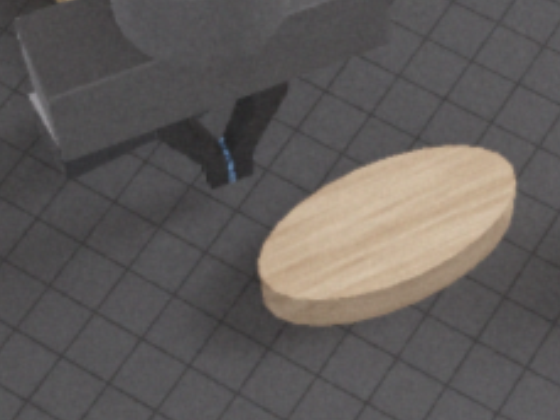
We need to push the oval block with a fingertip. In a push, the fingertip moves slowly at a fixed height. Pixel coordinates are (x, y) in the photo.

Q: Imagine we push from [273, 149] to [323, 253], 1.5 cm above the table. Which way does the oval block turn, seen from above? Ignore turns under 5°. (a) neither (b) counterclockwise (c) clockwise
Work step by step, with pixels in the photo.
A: In the photo, it goes mostly down.
The center of mass is at [388, 234].
The push's line passes left of the center of mass.
Pushing down, left of the center of mass, turns it counterclockwise.
Answer: b
